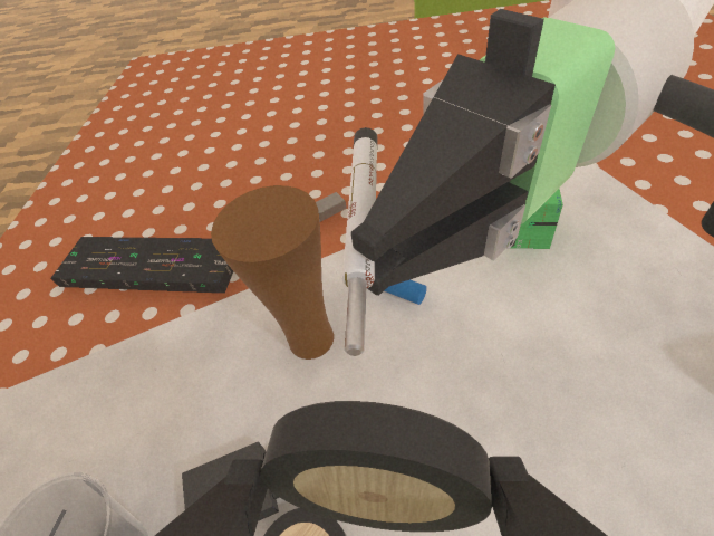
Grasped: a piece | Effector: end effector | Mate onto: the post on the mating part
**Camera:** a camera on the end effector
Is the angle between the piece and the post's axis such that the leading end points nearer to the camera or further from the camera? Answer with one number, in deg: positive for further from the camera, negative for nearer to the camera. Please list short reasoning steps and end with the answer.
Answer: Leading end at [377, 451]
10 mm back along its center line: [372, 496]
If it were straight, that would be at [377, 497]
The difference has a component of 0.3 px nearer to the camera
At about 1.28 px/mm, that's 0.3 / 1.28 = 0.2 mm
Its tail end leans asin(0.2 / 10) = 1° that way, so its leading end points further from the camera
So: +1
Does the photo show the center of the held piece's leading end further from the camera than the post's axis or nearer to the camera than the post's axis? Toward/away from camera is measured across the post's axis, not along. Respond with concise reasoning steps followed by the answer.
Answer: Leading end at [377, 451], post at [354, 352]
Gap along the axis ≈ 22.4 mm
Pushed straight on, it lands at [378, 367]
Its miss has a component of 14.4 px further from the camera
Scale that way ≈ 1.94 px/mm
Offset = 14.4 / 1.94 = 7.4 mm
So: Further
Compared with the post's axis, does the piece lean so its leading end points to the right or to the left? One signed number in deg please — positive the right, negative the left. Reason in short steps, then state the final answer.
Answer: Leading end at [377, 451]
10 mm back along its center line: [372, 496]
If it were straight, that would be at [377, 497]
The difference has a component of 4.5 px to the left
At about 4.49 px/mm, that's 4.5 / 4.49 = 1.0 mm
Its tail end leans asin(1.0 / 10) = 6° that way, so its leading end points to the right
So: +6
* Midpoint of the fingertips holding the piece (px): [374, 472]
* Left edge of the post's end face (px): [347, 352]
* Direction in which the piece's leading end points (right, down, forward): [0.14, -0.72, 0.68]
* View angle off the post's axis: 59 deg
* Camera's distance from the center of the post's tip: 11.6 cm
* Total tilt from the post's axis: 6 deg
